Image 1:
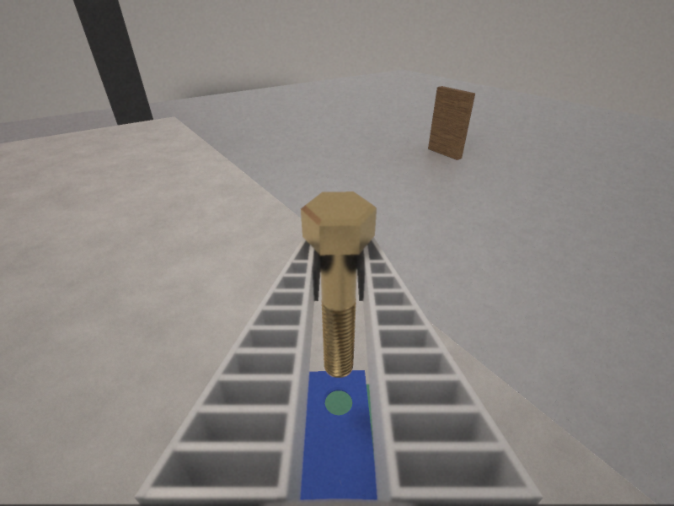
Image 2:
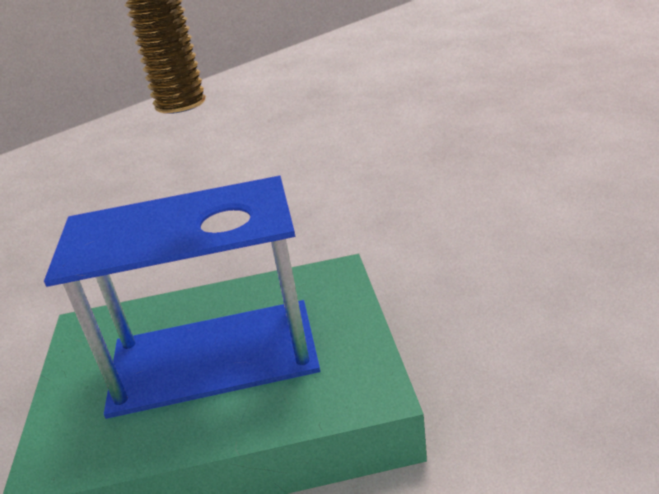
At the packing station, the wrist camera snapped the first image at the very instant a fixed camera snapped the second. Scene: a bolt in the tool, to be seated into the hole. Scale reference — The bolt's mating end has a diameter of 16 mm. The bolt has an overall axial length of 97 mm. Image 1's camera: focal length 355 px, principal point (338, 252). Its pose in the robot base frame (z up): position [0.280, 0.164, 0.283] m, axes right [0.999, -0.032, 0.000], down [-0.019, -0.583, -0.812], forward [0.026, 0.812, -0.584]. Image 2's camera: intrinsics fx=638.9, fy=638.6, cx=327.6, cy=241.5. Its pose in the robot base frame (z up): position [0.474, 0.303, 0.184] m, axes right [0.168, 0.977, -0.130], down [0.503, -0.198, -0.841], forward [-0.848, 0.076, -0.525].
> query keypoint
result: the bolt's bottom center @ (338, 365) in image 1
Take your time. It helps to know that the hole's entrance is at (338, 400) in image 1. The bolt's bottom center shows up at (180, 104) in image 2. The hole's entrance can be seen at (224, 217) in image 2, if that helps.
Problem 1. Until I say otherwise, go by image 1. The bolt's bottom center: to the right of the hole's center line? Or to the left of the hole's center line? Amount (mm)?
0.1 mm right
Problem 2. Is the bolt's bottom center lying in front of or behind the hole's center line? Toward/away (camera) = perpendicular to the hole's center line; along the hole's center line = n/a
In front
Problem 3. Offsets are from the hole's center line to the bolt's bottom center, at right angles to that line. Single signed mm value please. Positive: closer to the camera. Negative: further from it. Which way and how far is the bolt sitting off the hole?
4.5
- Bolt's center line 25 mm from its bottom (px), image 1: (338, 334)
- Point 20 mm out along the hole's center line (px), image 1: (338, 381)
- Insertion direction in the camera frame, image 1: [0.00, 0.81, 0.58]
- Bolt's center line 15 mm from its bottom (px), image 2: (167, 54)
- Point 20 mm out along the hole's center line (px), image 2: (210, 162)
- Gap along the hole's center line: 40.2 mm
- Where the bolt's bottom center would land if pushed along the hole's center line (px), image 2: (210, 219)
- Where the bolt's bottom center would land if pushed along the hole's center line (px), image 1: (338, 407)
